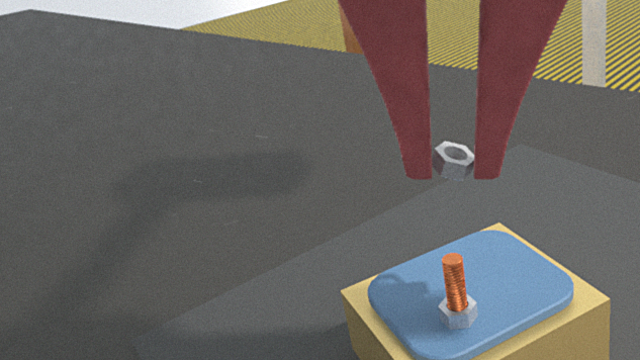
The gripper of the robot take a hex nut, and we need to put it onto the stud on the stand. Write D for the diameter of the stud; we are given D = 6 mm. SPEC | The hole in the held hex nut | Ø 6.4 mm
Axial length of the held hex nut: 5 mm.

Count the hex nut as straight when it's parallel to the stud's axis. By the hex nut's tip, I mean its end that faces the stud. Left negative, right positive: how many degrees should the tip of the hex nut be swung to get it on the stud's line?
21°
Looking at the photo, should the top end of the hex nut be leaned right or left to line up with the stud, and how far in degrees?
Left, 21°
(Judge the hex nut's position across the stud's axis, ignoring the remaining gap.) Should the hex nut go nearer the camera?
Yes
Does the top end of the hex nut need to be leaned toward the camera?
No
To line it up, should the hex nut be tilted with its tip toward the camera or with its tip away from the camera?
Tilt it 8° with its tip toward the camera.
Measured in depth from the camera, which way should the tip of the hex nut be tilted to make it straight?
Toward the camera
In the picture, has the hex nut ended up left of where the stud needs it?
No
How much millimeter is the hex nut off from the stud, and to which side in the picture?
2.2 mm to the right
